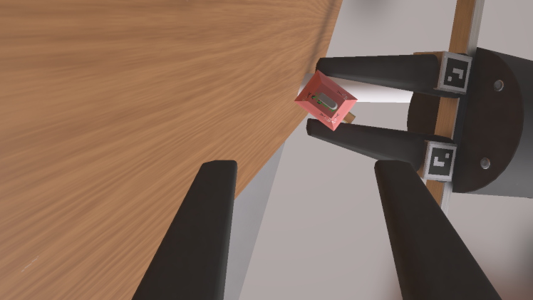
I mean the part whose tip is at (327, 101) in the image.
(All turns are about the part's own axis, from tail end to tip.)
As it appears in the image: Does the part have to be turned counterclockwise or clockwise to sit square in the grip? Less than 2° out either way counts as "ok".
counterclockwise
